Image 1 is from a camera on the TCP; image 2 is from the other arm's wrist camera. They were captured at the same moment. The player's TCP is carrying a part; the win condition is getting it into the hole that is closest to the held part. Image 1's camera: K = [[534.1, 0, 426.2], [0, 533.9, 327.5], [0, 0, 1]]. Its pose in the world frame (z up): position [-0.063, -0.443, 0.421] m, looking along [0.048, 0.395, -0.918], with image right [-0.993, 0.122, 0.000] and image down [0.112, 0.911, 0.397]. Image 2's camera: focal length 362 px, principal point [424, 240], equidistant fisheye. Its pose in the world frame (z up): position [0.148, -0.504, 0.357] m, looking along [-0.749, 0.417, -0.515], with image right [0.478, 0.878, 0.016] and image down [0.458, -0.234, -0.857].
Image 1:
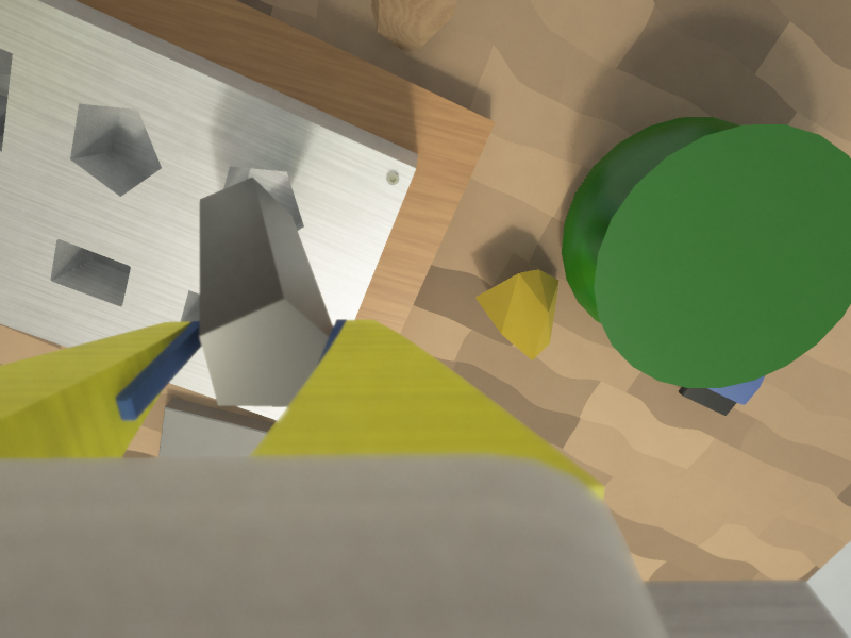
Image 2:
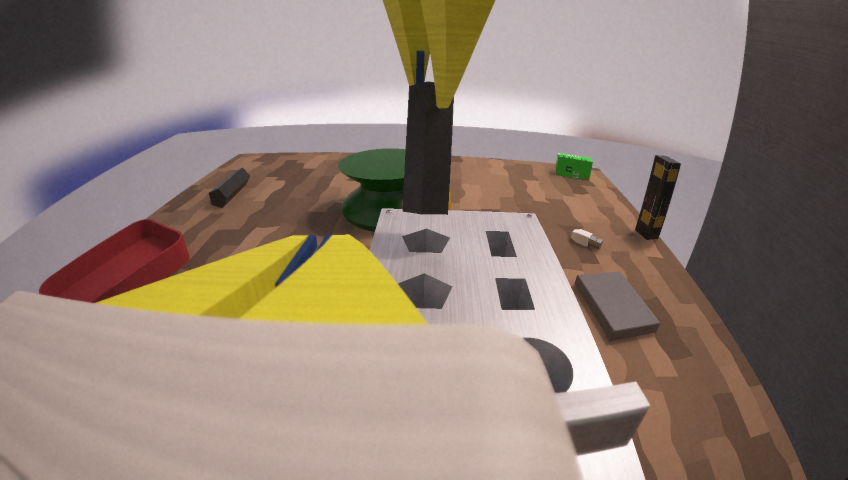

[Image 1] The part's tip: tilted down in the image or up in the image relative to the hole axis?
Up
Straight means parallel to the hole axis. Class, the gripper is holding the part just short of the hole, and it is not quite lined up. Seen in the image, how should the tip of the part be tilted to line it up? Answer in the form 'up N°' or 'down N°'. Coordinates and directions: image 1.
down 9.8°
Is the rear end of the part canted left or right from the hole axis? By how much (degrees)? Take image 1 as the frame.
19.4° right
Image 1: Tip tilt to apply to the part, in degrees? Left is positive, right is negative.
-19.4°
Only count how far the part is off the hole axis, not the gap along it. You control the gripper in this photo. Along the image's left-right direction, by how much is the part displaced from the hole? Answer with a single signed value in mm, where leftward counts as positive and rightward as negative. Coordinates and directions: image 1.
-1.0 mm
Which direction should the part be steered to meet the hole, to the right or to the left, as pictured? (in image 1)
It should be steered to the left.
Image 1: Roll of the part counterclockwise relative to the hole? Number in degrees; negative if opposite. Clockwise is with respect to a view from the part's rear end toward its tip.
+24.1
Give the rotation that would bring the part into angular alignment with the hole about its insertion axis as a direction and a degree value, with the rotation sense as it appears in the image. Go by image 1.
clockwise 24.1 deg
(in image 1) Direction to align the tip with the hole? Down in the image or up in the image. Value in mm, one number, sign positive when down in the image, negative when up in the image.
-0.4
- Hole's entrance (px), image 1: [259, 208]
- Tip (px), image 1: [245, 221]
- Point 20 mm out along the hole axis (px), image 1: [239, 221]
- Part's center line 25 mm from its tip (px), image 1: [252, 258]
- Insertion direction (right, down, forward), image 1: [0.00, -0.40, 0.92]
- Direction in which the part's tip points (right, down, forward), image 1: [-0.33, -0.52, 0.78]
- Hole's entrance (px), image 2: [425, 241]
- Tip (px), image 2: [426, 212]
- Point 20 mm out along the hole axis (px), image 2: [426, 209]
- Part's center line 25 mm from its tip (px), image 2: [428, 167]
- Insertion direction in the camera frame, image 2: [-0.02, 0.86, 0.51]
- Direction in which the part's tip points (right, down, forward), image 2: [-0.05, 0.99, 0.16]
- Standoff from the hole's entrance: 17.8 mm
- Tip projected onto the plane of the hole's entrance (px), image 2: [425, 240]
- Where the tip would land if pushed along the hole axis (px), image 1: [262, 209]
